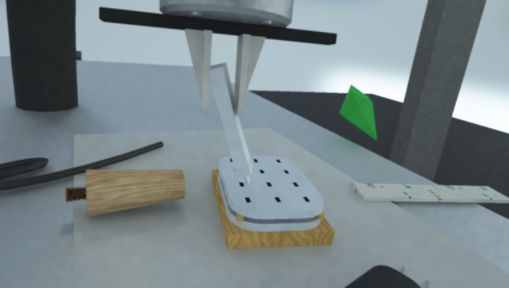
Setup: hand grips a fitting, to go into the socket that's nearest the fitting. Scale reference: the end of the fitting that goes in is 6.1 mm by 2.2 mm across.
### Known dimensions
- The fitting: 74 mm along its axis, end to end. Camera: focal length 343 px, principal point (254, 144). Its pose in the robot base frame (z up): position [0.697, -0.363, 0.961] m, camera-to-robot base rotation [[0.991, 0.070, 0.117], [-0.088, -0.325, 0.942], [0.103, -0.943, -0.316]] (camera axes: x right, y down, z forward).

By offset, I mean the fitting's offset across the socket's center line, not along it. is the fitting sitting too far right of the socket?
no

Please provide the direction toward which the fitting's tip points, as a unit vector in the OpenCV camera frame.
[0.22, 0.89, 0.39]

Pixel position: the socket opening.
(247, 199)

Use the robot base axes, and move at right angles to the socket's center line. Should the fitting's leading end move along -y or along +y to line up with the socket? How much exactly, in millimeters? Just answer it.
-y, 5.1 mm

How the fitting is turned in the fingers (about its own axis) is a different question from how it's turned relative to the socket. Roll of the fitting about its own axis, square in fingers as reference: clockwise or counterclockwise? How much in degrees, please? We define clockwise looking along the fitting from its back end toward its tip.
Unclear from this view: somewhere between 33° clockwise and 15° counterclockwise. A closer look or another angle would help.

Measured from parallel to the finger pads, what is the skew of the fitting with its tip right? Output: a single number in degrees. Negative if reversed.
19

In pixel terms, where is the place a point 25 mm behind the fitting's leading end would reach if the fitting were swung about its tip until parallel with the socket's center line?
(251, 145)

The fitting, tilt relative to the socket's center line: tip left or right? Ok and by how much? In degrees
Right, 19°

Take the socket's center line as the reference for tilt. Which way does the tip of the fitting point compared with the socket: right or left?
Right

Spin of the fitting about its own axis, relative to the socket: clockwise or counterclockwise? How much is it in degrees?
Unclear from this view: probably between 27° clockwise and 21° counterclockwise. I'd look again from closer, or from another side.

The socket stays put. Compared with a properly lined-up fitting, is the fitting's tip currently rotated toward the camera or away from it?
The tip is rotated 6° away from the camera.

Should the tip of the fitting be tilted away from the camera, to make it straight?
No

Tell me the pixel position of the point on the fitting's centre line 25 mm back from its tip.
(238, 147)

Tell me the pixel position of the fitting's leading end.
(247, 182)

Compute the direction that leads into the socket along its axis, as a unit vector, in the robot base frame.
[0.00, 0.00, -1.00]

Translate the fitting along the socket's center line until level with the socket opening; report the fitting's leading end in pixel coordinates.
(246, 196)

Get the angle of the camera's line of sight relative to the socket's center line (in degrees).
62°

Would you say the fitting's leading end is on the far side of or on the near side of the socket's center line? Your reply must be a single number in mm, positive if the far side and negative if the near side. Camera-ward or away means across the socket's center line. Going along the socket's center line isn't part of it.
5.0

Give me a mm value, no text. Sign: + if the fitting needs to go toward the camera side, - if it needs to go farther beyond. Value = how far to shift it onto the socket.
5.0

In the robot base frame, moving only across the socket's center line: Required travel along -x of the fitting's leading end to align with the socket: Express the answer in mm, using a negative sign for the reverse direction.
-0.6

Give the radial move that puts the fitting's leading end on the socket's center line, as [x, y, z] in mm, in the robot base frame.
[0.6, -5.1, 0.0]

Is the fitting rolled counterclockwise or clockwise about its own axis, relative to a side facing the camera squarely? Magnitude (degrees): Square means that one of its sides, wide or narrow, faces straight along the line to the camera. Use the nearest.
Can't tell exactly from this view: probably between 30° clockwise and 18° counterclockwise. I'd look again from closer, or from another side.

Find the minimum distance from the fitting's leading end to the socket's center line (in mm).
5.2 mm
